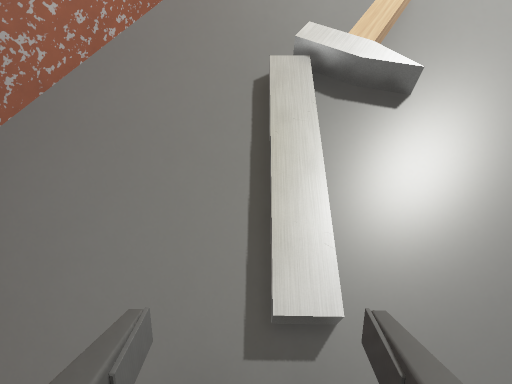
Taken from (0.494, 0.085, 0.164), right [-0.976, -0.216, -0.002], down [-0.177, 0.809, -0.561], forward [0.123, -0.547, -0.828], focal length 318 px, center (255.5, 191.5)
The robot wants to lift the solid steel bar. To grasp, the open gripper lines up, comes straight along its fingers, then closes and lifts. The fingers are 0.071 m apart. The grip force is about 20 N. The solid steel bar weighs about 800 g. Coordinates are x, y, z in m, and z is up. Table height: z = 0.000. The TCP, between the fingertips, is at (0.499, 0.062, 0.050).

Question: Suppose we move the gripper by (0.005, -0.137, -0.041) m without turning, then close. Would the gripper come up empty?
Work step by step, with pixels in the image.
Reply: Open fingertips: (241, 126) and (345, 127)
Their height above the table: 0.009 m
Way in: clear.
The fingers overlap it by 0.019 m from their tips.
Width at the pads: 0.031 m
Once gripped, the pads press on it head-on.
Weight: about 800 g
Center of mass: (295, 157)
The pads can hold that.
Answer: No
